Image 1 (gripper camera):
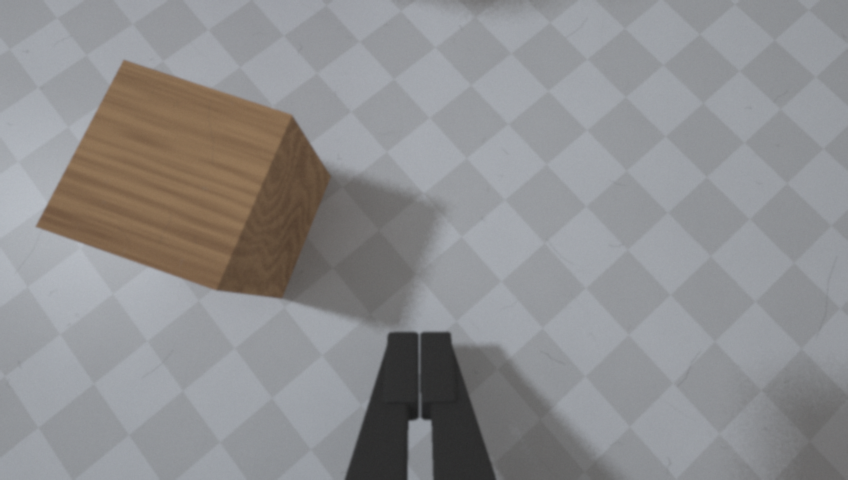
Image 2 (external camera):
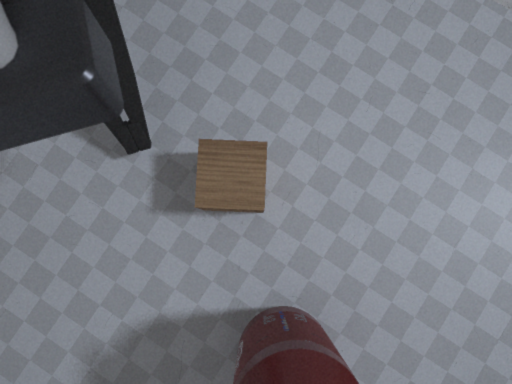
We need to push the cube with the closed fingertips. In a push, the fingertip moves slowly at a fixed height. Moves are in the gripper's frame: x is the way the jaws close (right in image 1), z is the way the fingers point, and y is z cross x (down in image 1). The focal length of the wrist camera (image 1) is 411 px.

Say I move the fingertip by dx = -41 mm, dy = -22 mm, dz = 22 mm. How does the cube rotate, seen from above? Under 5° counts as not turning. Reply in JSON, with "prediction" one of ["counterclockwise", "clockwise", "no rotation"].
{"prediction": "no rotation"}
